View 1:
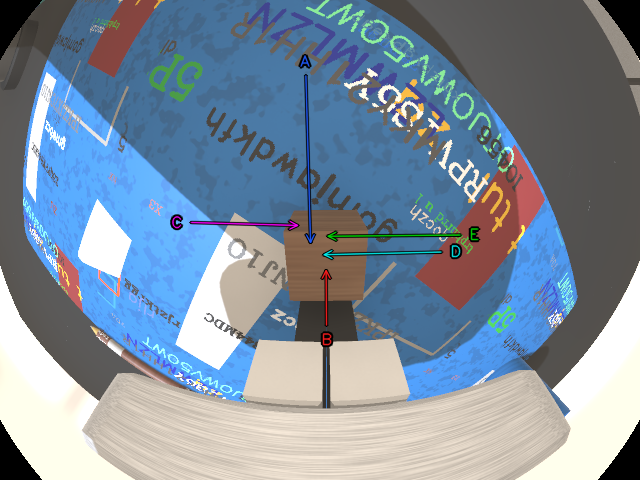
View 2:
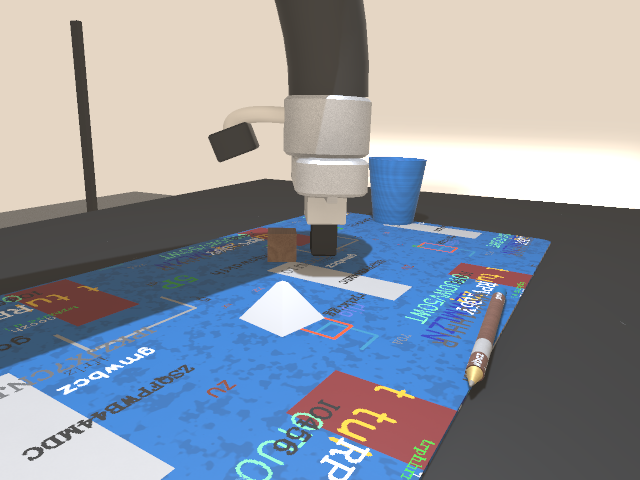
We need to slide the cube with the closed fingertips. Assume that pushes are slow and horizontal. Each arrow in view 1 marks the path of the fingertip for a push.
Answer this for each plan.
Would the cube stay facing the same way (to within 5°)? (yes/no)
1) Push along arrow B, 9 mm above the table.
yes
